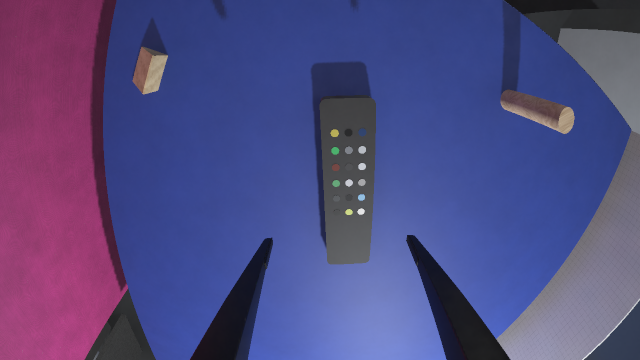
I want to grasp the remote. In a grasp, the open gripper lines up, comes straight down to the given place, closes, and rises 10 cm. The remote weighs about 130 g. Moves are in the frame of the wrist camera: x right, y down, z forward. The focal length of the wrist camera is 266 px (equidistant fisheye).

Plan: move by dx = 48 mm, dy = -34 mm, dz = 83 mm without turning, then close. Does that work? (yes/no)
no

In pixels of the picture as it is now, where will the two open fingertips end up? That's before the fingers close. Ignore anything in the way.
(335, 187) and (425, 186)

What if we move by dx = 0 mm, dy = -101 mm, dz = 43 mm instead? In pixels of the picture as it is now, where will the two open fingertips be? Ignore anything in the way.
(282, 110) and (389, 109)

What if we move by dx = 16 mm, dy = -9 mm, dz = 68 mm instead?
(302, 215) and (400, 212)

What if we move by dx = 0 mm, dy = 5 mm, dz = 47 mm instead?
(282, 234) and (389, 232)

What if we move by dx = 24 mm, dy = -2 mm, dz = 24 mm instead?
(309, 231) and (424, 227)
